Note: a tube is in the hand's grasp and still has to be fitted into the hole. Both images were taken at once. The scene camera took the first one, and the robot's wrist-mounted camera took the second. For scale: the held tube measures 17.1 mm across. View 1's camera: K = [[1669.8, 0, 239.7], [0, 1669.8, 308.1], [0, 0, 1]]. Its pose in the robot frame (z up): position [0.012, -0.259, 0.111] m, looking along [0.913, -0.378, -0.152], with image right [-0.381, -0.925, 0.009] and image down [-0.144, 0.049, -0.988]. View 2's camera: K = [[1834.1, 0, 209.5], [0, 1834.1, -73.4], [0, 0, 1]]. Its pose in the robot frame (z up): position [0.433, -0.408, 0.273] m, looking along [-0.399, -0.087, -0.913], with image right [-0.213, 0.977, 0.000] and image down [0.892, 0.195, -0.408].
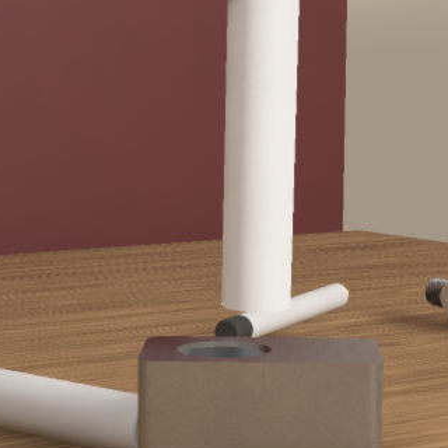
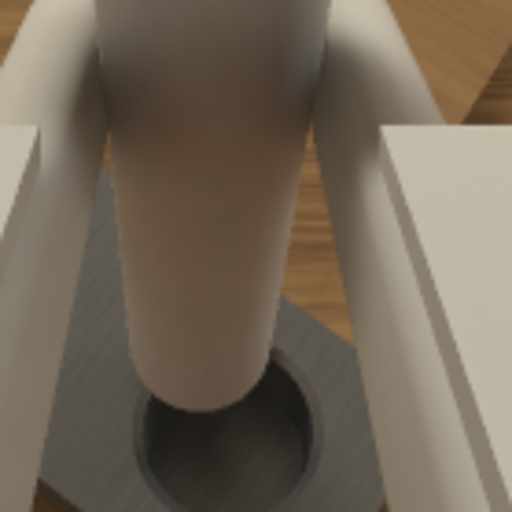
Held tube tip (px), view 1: [255, 305]
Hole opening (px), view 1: [224, 349]
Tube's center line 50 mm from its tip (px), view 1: [260, 103]
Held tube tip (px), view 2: [200, 340]
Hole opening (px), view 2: [227, 430]
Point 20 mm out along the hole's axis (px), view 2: [229, 402]
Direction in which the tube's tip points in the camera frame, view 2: [-0.01, 0.45, 0.89]
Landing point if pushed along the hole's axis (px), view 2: [200, 359]
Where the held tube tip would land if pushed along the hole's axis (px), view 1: [255, 353]

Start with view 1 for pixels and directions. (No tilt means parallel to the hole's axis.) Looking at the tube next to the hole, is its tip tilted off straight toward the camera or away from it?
Its tip is tilted off away from the camera.

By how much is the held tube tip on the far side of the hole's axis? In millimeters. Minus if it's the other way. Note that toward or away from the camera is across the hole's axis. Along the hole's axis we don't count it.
-5.3

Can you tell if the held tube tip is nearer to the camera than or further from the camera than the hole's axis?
Nearer

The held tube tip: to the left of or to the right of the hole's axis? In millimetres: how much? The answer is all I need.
Right, 7.8 mm

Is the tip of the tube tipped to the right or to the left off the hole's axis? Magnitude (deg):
Left, 1 deg

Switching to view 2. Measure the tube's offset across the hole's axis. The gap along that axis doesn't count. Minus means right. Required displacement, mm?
-3.4 mm

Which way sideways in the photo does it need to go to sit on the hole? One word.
right
